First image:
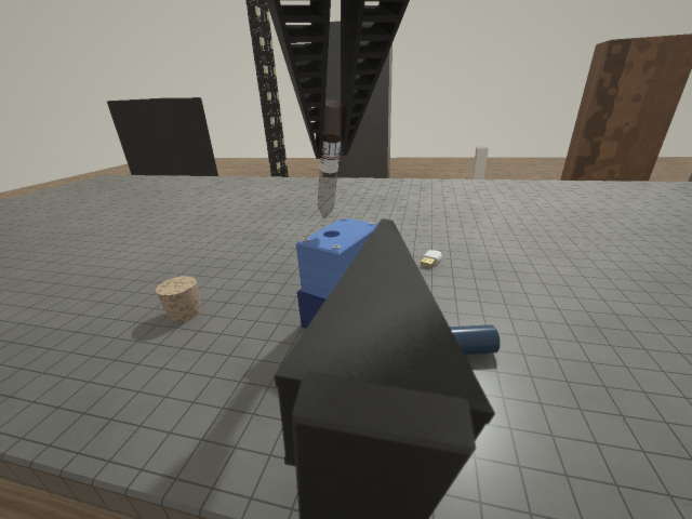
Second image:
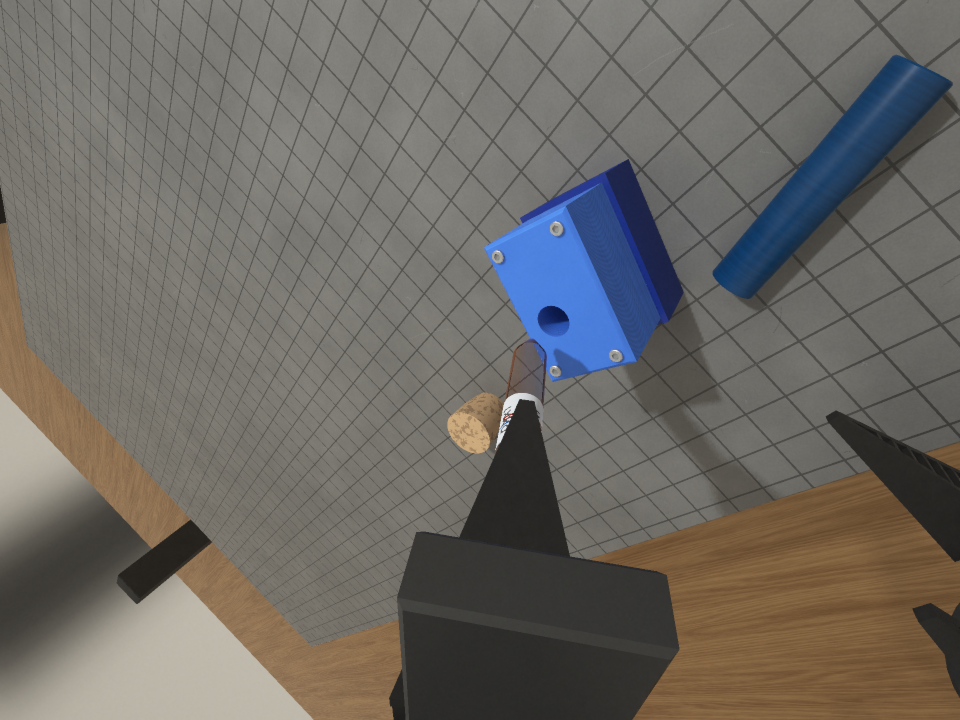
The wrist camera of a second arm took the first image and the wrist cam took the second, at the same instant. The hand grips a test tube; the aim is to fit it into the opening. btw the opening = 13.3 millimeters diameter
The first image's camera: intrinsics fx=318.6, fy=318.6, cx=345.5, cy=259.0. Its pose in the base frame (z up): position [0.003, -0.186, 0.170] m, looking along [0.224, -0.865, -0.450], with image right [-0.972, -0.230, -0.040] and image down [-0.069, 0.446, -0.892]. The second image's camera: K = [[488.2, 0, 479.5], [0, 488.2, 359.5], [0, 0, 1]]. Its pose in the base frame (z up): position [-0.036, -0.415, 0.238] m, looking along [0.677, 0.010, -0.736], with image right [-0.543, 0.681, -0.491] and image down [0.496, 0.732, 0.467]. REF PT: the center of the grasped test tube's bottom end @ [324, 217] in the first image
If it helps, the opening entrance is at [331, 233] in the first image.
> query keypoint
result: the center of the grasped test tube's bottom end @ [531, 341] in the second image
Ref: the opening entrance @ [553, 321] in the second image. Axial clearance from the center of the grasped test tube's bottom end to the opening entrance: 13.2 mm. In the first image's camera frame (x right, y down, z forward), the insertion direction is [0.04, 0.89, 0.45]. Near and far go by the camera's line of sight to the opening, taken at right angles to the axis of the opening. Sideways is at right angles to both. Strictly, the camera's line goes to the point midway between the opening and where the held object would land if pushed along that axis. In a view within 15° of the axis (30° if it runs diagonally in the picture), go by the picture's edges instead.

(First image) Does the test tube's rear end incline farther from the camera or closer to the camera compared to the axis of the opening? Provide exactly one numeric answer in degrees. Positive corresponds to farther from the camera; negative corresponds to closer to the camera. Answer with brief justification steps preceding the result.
If it were straight, the test tube would be seen about 71° from end-on
It's seen about 52° from end-on
Its rear end leans 71 - 52 = 19° closer to the camera, so its tip points farther from the camera
Final answer: -19
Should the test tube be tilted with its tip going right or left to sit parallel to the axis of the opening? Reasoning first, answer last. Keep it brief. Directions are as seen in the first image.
Tip at [324, 217]
50 mm back along its center line: [329, 156]
If it were straight, that would be at [319, 148]
The difference has a component of 9.4 px right
At about 1.5 px/mm, that's 9.4 / 1.5 = 6.3 mm
Its rear end leans asin(6.3 / 50) = 7° that way, so its tip points left
Final answer: Right
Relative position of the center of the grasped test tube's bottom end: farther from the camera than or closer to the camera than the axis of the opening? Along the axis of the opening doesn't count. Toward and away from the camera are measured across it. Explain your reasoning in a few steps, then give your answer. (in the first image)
The first image: tip at [324, 217], opening at [331, 233]
The second image: tip at [531, 341], opening at [553, 321]
Let g be the gap along the axis, d the offset away from the first image's camera, and s the offset to the right in the first image
s ≈ -4.2 mm
In the first image it looks 12.8 mm out along the axis: 0.93 g + 0.37 d = 12.8
In the second image it looks -0.7 mm across the axis (right is positive): -0.98 d - 0.21 s = -0.7
Solving: g = 13.1 mm, d = 1.6 mm
Final answer: Farther
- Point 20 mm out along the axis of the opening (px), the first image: [329, 208]
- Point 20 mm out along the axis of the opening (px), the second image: [532, 344]
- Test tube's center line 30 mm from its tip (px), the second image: [525, 387]
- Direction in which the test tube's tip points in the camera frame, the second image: [0.15, -0.53, 0.83]
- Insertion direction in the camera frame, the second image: [0.49, -0.47, 0.74]
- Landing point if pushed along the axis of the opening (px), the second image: [545, 327]
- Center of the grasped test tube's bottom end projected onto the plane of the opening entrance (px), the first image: [326, 233]
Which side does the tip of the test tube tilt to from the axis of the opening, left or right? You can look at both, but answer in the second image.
Left
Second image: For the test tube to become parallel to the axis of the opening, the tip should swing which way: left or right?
Right
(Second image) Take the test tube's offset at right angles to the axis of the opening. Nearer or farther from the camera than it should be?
farther
